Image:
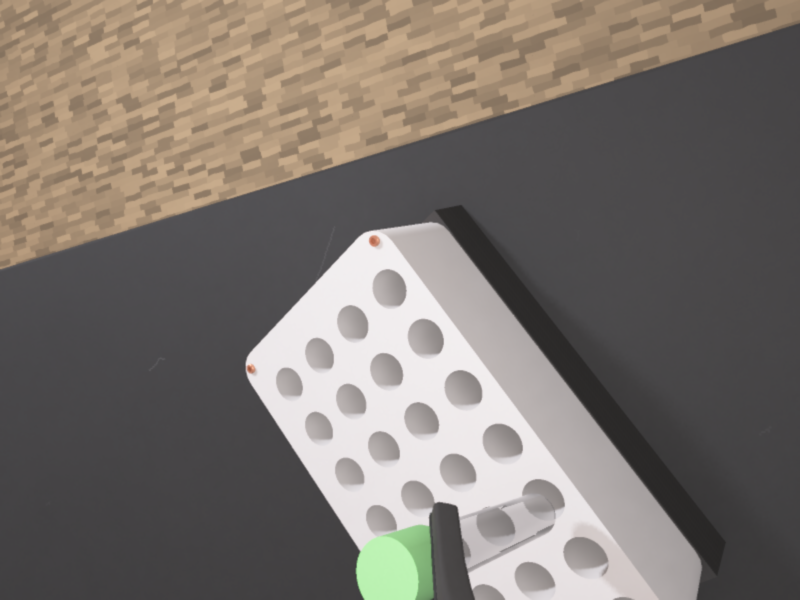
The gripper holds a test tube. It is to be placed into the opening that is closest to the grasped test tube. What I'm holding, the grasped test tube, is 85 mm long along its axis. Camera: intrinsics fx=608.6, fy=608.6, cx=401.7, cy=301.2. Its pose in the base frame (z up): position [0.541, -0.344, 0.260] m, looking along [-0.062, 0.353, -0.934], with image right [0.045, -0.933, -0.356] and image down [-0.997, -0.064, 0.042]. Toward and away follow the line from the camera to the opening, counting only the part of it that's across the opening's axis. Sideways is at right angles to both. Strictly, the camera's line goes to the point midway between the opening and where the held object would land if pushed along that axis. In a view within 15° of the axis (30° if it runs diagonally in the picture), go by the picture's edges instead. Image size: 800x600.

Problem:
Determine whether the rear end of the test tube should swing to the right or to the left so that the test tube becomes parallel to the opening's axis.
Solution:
right
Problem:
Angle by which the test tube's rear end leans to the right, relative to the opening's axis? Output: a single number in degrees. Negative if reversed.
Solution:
-12
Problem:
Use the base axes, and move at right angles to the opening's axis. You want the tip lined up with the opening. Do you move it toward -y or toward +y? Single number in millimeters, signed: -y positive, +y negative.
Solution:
-1.7
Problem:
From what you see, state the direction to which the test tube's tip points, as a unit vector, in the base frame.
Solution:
[-0.16, -0.23, -0.96]
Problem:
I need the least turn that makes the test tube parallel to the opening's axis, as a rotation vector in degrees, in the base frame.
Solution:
[4, -17, 4]
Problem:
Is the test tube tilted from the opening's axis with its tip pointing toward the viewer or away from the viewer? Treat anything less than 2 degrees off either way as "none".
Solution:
away
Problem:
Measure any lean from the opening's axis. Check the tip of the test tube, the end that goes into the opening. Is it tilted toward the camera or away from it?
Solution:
Away from it
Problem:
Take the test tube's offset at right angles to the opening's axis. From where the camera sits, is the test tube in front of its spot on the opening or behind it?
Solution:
in front
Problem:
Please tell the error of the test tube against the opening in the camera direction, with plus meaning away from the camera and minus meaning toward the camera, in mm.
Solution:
-2.0 mm
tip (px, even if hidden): (537, 513)
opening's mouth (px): (543, 499)
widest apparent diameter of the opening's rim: 47 px
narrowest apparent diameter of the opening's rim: 37 px
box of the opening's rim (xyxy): [522, 479, 564, 520]
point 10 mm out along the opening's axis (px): (533, 513)
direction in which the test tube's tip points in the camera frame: [0.55, 0.14, 0.82]
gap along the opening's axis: 11.6 mm
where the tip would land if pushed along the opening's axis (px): (548, 497)
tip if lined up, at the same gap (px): (531, 516)
